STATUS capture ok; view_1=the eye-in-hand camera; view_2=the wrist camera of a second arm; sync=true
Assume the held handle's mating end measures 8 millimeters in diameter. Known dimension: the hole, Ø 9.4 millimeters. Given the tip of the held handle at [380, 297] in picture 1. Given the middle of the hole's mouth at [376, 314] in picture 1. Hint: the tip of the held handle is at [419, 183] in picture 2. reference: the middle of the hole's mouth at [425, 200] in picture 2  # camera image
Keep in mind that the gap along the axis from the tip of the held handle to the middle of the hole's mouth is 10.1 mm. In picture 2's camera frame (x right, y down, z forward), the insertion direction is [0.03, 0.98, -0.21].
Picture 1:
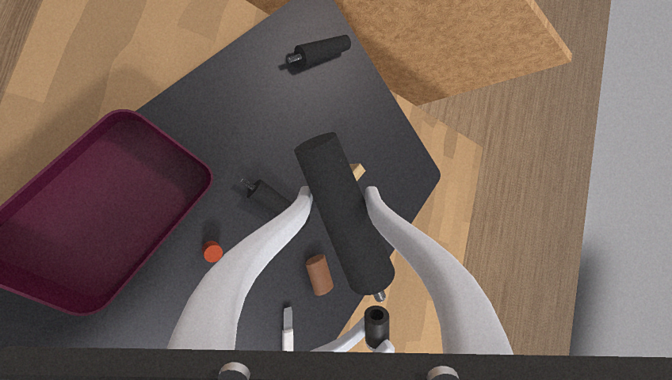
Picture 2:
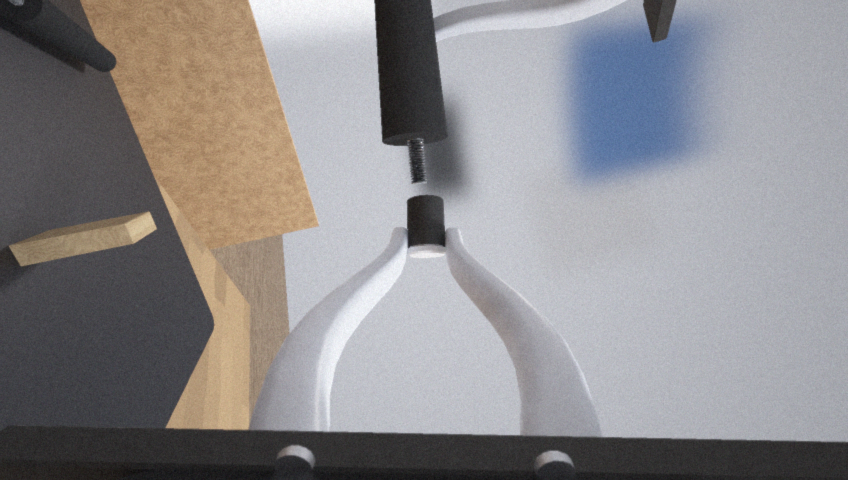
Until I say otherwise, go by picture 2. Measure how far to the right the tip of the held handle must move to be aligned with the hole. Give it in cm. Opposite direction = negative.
0.26

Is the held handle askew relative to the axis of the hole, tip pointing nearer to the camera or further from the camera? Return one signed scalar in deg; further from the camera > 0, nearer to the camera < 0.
16.9

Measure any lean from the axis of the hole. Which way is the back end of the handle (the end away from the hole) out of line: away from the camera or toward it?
Toward it

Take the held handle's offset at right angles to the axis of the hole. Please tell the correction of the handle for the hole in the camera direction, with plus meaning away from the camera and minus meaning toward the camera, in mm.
-5.0 mm

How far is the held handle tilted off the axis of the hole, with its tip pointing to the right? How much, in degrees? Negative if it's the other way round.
3.5
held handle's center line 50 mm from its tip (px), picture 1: [356, 240]
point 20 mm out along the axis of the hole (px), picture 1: [376, 290]
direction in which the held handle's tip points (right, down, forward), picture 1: [0.36, 0.85, 0.38]
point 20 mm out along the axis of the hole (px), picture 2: [423, 159]
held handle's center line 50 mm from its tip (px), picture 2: [409, 75]
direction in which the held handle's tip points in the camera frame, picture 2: [0.09, 0.99, 0.08]
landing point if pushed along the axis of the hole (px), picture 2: [419, 203]
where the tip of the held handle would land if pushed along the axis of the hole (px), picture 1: [380, 309]

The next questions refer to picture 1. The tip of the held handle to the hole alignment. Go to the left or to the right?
left

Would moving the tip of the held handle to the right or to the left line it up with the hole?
left
